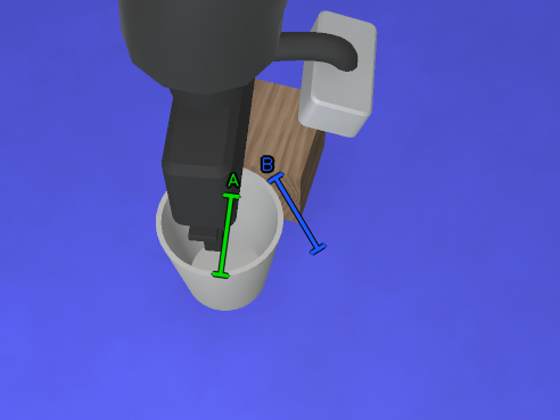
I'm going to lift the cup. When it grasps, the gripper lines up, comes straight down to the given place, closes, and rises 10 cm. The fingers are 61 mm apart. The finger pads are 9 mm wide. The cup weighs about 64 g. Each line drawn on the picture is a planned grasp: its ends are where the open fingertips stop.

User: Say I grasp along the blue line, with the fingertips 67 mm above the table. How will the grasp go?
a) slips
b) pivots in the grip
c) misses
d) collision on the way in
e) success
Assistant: c
